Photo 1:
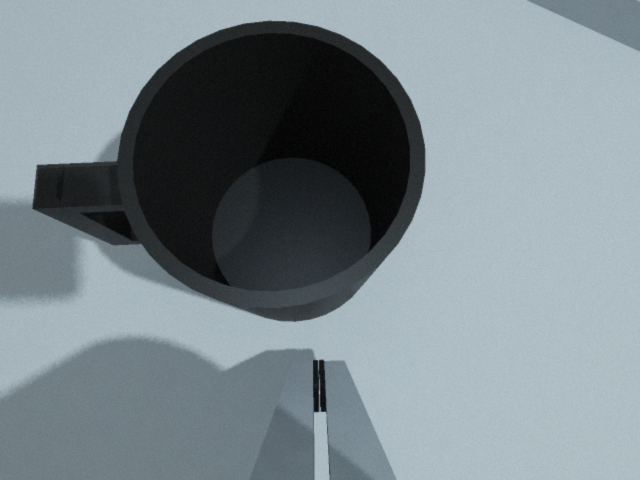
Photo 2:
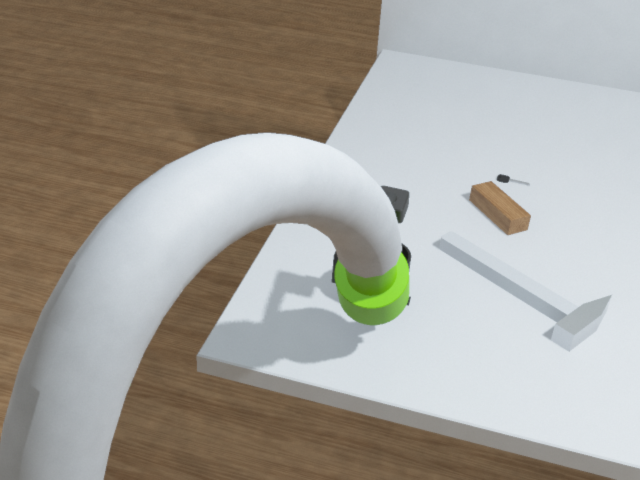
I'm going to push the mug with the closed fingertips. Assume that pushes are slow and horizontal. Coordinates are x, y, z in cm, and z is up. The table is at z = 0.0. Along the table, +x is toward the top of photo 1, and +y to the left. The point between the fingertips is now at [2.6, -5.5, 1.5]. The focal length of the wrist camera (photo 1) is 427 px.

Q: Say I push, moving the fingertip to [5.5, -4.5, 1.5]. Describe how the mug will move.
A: It slides along with almost no turn.

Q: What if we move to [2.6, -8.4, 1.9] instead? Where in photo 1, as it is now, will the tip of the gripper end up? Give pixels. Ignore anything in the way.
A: [405, 373]

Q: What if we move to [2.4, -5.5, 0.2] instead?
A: [317, 375]
